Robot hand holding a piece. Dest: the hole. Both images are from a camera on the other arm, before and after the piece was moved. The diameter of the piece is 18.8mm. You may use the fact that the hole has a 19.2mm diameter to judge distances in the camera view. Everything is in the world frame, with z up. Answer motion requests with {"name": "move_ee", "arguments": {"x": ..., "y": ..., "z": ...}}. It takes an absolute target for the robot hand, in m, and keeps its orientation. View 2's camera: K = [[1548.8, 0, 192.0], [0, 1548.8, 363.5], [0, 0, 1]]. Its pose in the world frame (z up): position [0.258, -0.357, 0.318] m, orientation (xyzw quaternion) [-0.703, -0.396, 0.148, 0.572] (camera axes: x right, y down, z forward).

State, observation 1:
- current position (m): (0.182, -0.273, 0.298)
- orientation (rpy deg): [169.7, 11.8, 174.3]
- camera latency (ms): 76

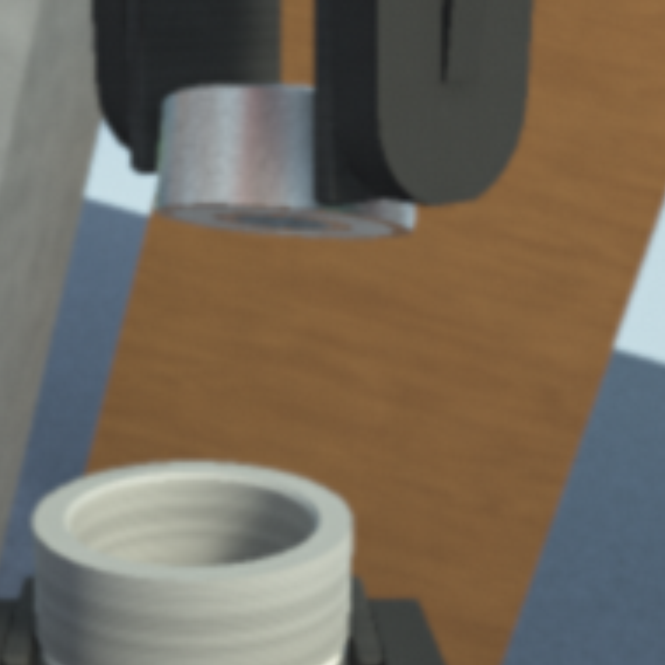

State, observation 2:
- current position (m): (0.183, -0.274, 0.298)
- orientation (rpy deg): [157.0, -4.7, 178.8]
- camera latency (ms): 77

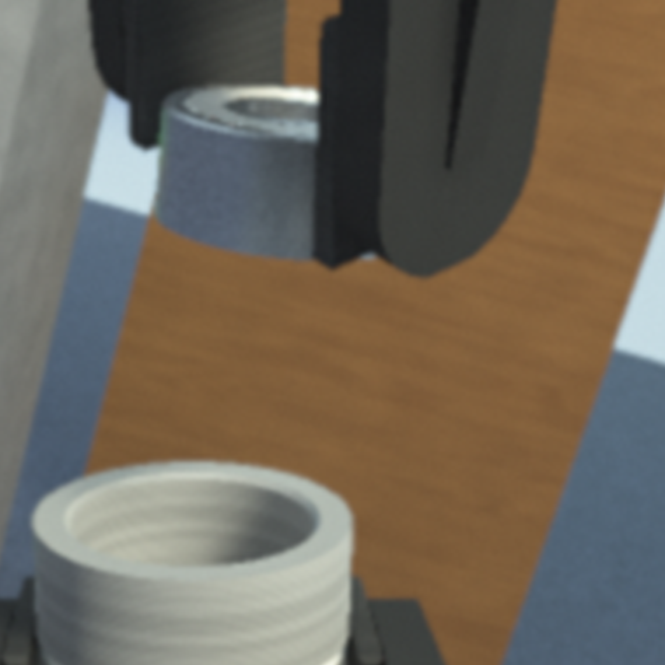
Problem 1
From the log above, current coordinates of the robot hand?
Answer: (0.183, -0.274, 0.298)
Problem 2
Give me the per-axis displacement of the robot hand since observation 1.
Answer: (0.001, -0.001, 0.000)
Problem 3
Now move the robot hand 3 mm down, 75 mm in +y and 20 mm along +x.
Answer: {"name": "move_ee", "arguments": {"x": 0.203, "y": -0.199, "z": 0.295}}
